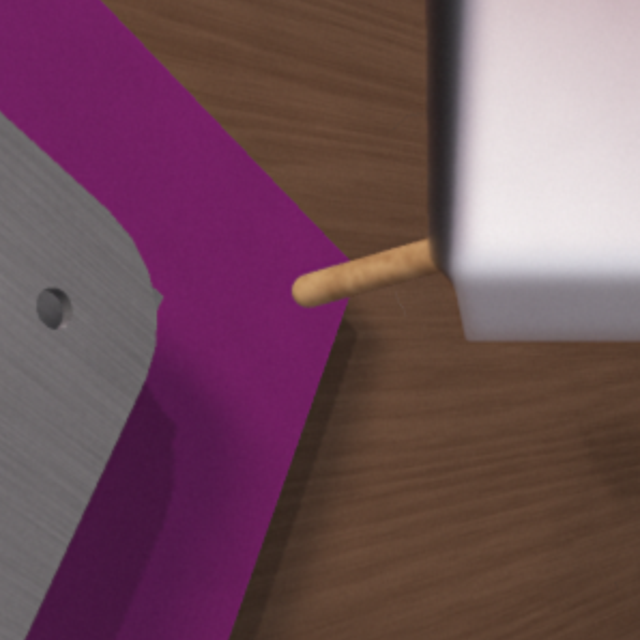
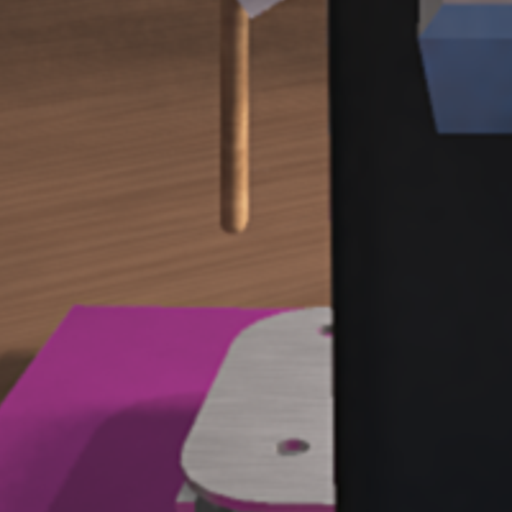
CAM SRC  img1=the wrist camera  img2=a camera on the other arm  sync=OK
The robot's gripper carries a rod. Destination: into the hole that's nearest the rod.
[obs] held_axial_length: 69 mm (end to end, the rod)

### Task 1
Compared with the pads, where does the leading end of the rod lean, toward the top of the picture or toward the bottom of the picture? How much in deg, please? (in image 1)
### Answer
1° up
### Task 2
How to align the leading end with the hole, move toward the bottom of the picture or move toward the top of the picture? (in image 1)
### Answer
Up
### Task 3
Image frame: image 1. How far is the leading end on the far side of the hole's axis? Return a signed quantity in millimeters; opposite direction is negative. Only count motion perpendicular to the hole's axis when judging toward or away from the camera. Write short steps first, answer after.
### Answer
Image 1: leading end at (297, 294), hole at (54, 308)
Image 2: leading end at (233, 233), hole at (291, 447)
Let g be the gap along the axis, d the offset away from image 1's camera, and s the offset downward in image 1
s ≈ 7.3 mm
In image 1 it looks 28.1 mm out along the axis: 0.65 g + 0.76 d - 0.02 s = 28.1
In image 2 it looks 34.4 mm out along the axis: 0.89 g - 0.29 d + 0.34 s = 34.4
Solving: g = 37.5 mm, d = 5.1 mm
So: 5.1
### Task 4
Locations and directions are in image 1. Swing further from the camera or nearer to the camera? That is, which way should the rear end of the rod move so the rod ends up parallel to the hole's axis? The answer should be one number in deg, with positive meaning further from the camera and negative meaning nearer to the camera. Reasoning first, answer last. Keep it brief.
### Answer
Leading end at (297, 294)
20 mm back along its center line: (417, 259)
If it were straight, that would be at (420, 260)
The difference has a component of 2.5 px nearer to the camera
At about 4.68 px/mm, that's 2.5 / 4.68 = 0.5 mm
Its rear end leans asin(0.5 / 20) = 1° that way, so its leading end points further from the camera
So: 1
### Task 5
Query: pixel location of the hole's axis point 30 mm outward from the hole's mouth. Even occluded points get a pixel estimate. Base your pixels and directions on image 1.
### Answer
(210, 260)
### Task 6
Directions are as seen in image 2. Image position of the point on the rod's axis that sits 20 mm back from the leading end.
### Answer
(233, 115)
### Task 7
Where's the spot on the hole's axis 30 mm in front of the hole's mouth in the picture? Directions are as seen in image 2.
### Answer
(288, 278)
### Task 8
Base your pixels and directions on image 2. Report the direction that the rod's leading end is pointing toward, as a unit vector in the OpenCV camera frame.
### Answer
[-0.04, 0.98, 0.19]
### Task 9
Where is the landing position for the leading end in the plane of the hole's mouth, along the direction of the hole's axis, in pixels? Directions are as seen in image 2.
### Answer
(237, 445)
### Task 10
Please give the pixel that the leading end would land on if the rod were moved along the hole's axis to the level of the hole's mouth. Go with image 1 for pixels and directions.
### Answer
(99, 349)
